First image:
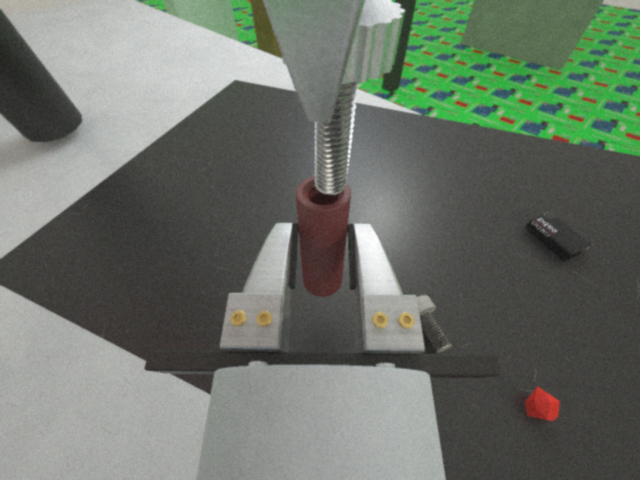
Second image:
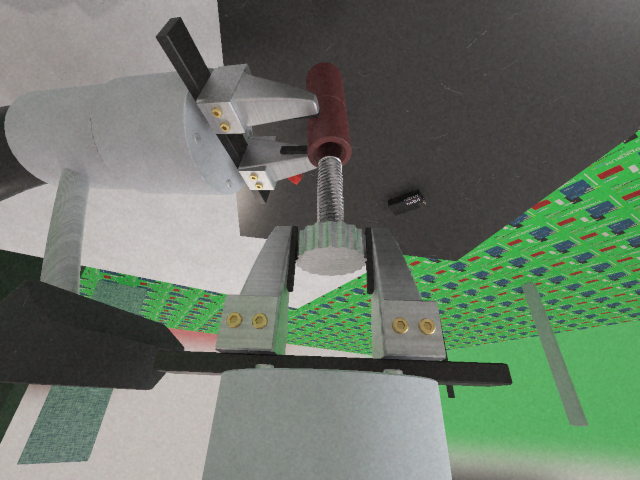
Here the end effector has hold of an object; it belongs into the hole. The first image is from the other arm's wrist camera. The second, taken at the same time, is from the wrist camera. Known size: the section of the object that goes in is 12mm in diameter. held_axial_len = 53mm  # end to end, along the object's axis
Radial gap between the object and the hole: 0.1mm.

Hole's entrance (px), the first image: (323, 191)
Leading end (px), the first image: (330, 184)
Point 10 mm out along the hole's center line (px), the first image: (323, 169)
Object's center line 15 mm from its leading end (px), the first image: (332, 150)
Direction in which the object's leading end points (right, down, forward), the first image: [-0.02, 0.62, 0.78]
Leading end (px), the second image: (329, 163)
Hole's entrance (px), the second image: (329, 154)
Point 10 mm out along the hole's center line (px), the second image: (330, 169)
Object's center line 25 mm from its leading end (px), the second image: (330, 205)
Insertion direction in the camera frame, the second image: [-0.04, -0.86, 0.50]
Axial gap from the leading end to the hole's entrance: 3.4 mm
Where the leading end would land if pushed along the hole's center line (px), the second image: (329, 158)
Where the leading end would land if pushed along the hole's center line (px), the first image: (330, 191)
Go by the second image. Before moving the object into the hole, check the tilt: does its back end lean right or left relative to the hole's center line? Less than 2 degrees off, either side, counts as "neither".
Left
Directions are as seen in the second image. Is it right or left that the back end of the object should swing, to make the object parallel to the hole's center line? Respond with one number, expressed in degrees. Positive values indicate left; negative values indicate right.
-2.5
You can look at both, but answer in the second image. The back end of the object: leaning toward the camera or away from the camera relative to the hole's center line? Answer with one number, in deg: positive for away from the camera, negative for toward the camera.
1.4
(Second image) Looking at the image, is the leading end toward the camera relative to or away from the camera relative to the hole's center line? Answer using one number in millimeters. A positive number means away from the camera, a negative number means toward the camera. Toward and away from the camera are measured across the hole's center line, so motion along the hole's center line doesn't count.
2.7
